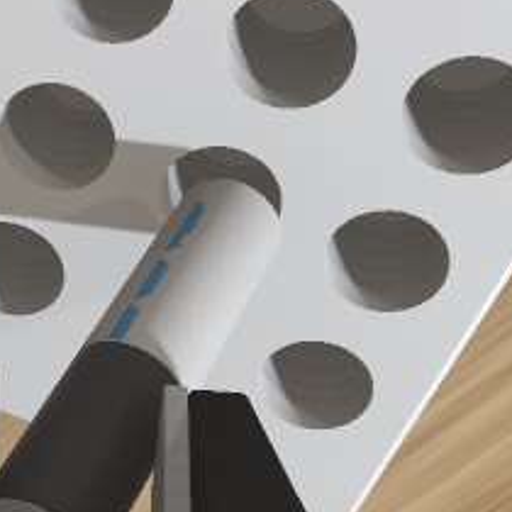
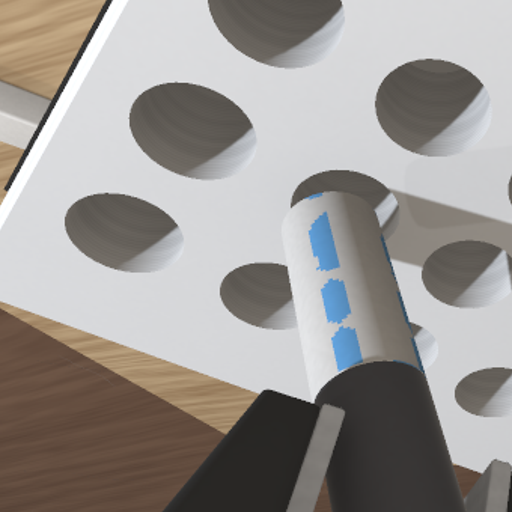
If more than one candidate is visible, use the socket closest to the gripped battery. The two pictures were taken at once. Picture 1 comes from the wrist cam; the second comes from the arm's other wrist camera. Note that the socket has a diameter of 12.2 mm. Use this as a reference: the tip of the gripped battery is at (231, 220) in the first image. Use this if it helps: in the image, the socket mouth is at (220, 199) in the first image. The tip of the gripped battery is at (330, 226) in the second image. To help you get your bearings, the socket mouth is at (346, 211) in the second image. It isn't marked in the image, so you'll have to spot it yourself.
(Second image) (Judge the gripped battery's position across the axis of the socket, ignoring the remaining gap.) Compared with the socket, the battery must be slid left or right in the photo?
Right
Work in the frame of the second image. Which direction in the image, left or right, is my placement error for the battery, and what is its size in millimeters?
Left, 1.4 mm
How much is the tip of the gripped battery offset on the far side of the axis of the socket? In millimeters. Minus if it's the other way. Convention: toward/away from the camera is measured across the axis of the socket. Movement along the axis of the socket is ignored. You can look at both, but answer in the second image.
-0.4
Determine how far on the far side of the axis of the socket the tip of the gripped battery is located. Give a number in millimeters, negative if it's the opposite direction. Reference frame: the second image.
-0.4
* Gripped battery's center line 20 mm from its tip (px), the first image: (152, 348)
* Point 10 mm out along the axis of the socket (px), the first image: (208, 253)
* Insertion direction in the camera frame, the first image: [0.23, -0.56, 0.80]
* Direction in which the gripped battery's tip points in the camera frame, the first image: [0.45, -0.59, 0.67]
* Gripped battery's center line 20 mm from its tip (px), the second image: (362, 356)
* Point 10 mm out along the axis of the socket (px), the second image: (337, 271)
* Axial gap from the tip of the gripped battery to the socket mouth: 3.4 mm
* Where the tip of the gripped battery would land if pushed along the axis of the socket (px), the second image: (333, 207)
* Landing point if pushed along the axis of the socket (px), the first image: (234, 203)
